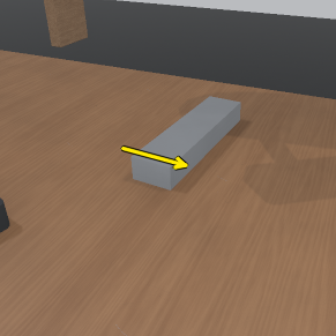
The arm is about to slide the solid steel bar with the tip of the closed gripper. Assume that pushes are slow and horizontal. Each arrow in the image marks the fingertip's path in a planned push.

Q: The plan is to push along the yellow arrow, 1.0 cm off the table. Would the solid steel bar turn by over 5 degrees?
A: Yes.
